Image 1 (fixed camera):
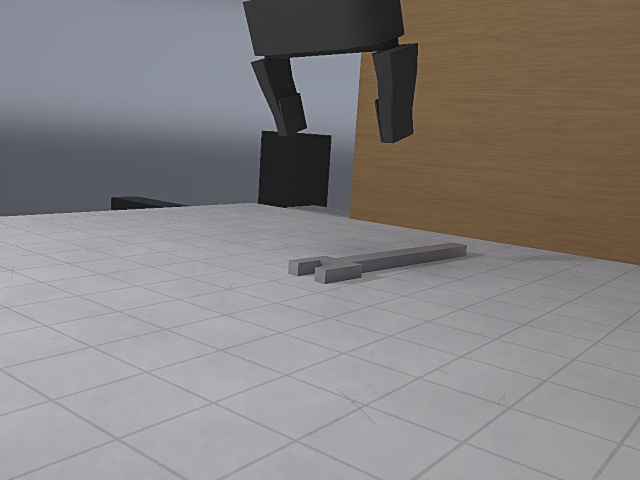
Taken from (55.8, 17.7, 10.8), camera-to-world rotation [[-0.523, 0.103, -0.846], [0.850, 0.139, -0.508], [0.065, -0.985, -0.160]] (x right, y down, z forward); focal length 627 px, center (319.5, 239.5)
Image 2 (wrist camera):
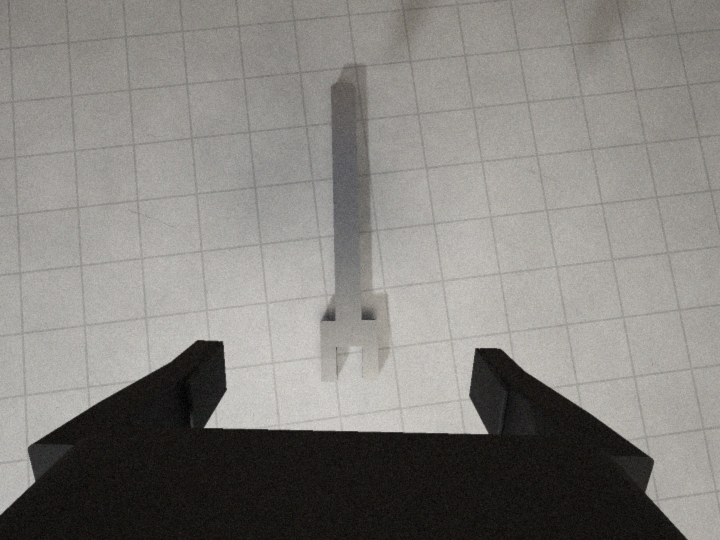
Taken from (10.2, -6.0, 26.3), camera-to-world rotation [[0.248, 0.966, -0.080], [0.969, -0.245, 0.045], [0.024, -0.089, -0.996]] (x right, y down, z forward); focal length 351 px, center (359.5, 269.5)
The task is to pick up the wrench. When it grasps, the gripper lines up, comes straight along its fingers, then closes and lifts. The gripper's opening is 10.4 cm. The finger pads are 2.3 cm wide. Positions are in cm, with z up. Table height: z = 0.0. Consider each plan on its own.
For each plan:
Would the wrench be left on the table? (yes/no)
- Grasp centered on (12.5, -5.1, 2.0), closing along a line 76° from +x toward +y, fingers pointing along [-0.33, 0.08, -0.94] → yes
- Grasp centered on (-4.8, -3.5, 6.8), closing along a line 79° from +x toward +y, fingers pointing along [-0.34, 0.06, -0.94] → yes
